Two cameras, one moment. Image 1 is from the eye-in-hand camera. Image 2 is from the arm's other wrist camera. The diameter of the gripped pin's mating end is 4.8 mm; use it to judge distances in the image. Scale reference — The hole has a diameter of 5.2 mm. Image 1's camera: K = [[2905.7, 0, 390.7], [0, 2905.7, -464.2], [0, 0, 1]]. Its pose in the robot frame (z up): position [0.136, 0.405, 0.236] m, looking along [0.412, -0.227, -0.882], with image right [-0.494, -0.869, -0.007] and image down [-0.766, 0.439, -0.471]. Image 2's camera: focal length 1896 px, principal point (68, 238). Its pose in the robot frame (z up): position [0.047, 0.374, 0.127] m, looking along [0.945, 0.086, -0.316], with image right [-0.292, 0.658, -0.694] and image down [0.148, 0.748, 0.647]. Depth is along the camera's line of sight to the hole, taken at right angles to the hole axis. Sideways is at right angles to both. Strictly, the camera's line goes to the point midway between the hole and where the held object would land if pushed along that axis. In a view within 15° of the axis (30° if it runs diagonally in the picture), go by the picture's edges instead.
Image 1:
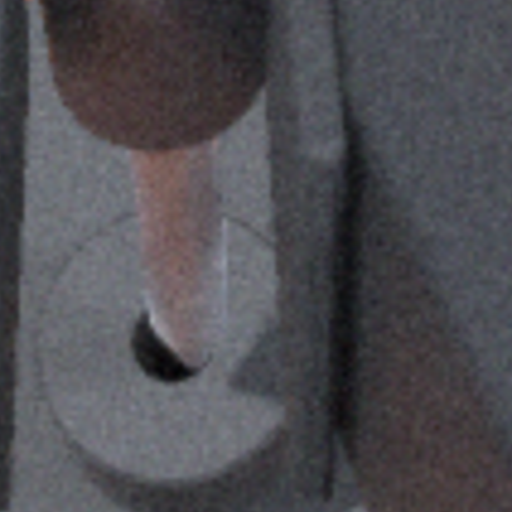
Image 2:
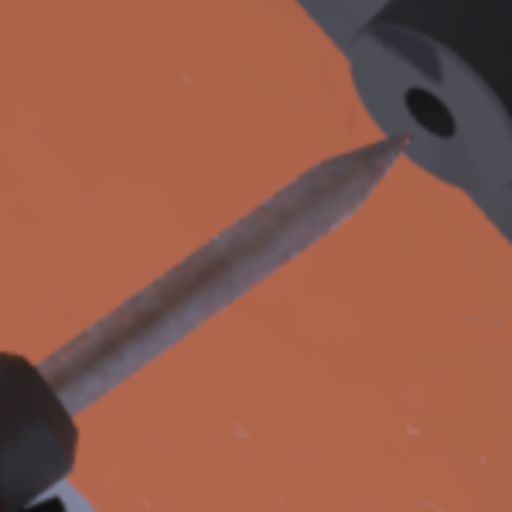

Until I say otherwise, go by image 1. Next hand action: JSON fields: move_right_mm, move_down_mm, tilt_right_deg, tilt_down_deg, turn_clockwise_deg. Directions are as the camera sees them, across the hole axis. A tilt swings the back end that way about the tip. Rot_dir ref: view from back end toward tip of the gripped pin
{"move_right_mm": -1.8, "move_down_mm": -2.4, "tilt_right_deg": 0, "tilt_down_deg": 13, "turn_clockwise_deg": 0}
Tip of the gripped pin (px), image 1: (196, 364)
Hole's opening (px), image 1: (172, 340)
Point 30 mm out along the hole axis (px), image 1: (131, 212)
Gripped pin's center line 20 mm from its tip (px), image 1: (178, 206)
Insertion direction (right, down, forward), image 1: [0.01, 0.47, 0.88]
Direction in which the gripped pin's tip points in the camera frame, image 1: [0.00, 0.65, 0.76]
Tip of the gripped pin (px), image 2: (410, 134)
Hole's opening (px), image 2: (430, 112)
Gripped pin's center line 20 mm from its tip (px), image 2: (203, 284)
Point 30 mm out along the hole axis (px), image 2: (174, 365)
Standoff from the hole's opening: 0.004 m
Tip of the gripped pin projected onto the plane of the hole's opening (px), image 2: (444, 100)
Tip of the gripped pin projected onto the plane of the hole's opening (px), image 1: (200, 379)
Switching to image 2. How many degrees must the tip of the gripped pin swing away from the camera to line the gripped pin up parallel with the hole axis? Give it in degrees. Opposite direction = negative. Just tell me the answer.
9
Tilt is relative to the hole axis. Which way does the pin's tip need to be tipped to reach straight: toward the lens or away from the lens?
Away from the lens, by 9°.
